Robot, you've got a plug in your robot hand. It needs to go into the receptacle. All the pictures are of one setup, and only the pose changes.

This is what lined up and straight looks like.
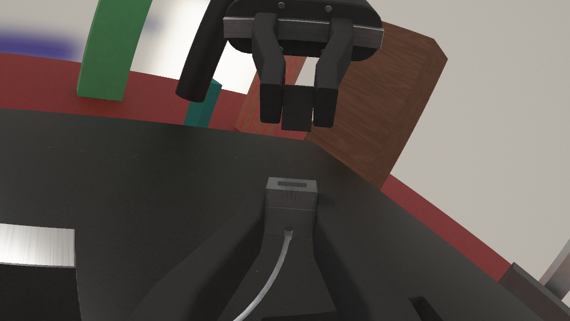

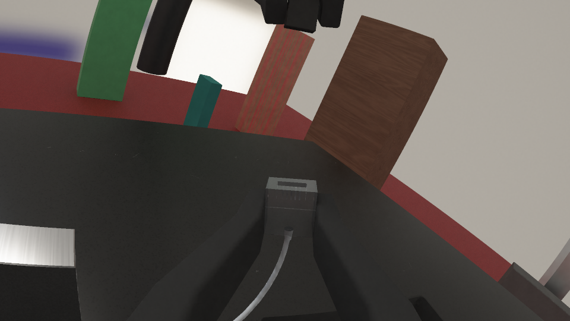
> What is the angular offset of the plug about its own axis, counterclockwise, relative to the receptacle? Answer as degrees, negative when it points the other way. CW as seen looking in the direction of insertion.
13
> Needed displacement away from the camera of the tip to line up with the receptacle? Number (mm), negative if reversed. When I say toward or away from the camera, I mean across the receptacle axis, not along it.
0.9
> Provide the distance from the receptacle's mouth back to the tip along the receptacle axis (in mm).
69.3

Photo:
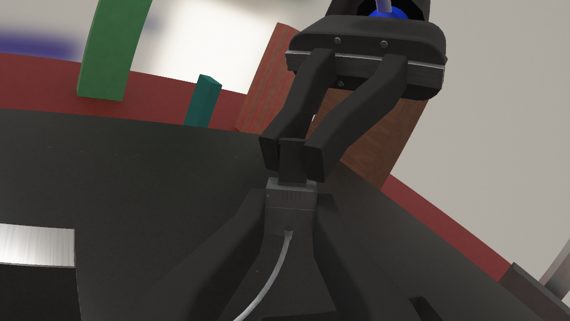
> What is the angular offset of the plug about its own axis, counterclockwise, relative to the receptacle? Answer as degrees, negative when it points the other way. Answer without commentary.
0
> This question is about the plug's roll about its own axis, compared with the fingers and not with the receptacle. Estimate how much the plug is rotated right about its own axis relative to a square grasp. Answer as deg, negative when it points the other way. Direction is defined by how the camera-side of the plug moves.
26
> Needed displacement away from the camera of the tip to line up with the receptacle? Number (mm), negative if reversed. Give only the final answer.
0.0
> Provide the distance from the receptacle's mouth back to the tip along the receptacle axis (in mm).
1.7

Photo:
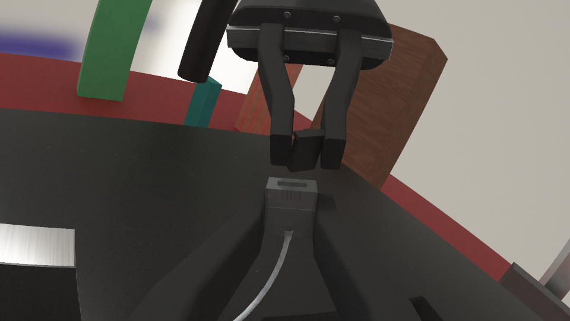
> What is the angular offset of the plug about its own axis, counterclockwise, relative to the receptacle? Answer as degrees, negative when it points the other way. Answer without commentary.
30
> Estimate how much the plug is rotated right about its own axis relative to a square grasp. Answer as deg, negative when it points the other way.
29
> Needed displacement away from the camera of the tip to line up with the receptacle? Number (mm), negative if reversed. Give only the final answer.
-0.9
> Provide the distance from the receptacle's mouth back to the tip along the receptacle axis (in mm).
7.8

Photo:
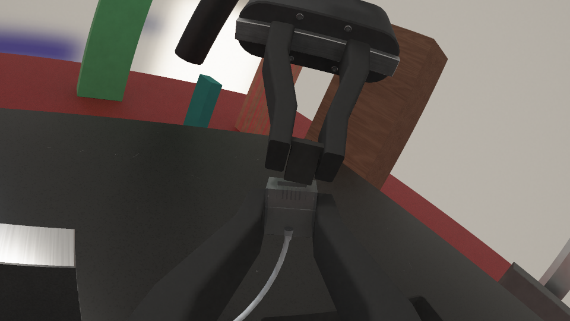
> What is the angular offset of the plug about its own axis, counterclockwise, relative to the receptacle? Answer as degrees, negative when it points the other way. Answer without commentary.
1
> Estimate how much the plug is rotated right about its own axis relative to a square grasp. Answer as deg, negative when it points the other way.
0
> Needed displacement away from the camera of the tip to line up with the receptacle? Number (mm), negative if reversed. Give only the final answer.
0.7
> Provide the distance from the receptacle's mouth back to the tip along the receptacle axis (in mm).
2.3

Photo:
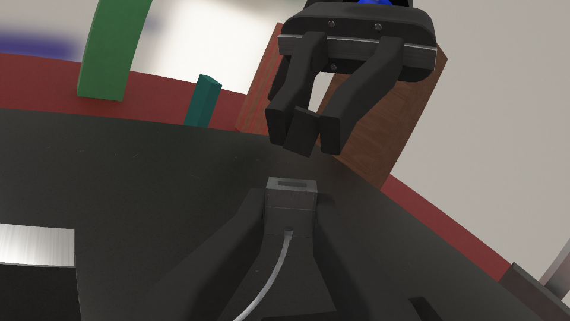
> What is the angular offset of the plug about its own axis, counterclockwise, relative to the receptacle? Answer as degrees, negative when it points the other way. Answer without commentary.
-3
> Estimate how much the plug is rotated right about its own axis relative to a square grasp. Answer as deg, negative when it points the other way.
17
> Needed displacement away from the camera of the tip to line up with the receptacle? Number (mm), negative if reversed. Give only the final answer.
-2.6
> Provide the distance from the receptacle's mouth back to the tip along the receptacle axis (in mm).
15.3
